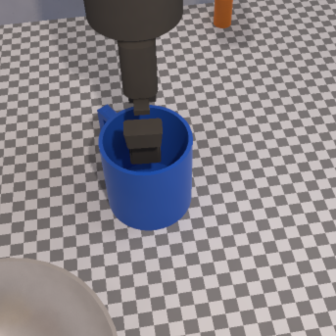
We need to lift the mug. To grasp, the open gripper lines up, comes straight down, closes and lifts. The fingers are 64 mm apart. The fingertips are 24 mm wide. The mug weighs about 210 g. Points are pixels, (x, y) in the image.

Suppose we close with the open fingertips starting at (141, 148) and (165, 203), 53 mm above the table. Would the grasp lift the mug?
Yes.
